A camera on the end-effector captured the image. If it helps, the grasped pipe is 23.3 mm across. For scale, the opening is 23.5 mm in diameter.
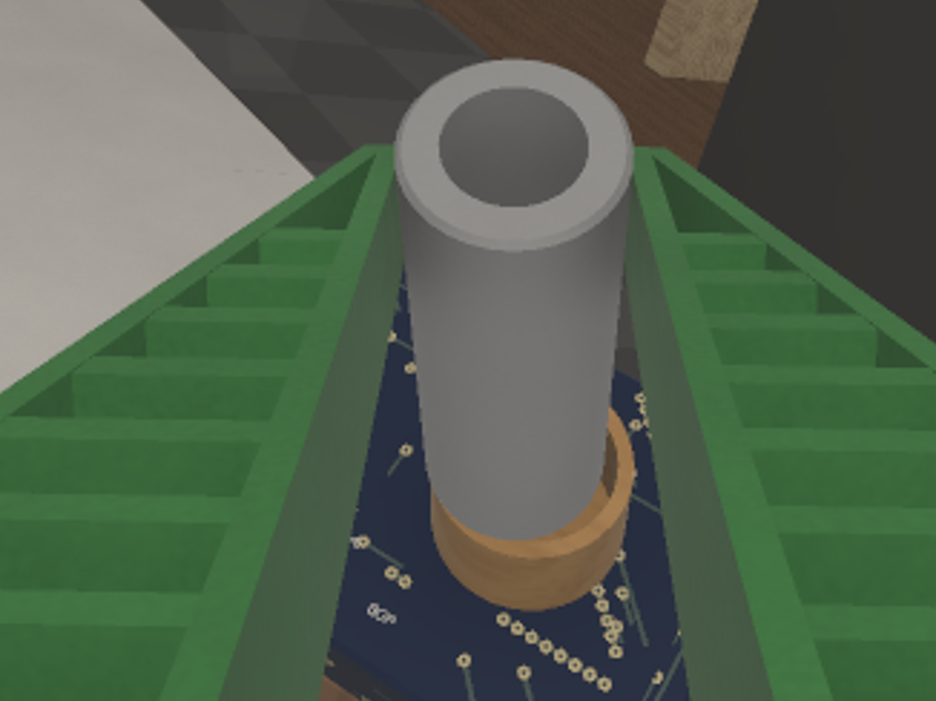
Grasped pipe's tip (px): (514, 451)
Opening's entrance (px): (531, 459)
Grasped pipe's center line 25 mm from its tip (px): (514, 353)
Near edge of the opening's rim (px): (526, 541)
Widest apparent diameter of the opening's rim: 173 px
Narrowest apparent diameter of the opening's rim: 157 px
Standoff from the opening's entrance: 8.5 mm
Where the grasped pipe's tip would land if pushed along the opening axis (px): (512, 484)

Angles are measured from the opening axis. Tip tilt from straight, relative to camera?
4.3° away from the camera.

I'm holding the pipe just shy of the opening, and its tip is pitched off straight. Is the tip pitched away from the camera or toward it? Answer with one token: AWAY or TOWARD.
AWAY

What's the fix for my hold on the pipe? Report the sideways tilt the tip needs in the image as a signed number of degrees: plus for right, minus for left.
-1.5°

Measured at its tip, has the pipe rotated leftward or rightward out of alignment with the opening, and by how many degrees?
Rightward, 1.5°

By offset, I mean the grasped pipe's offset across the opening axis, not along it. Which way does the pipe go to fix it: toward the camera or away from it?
Away from the camera, 4.0 mm.

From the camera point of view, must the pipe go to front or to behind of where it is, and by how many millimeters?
To behind, 4.0 mm
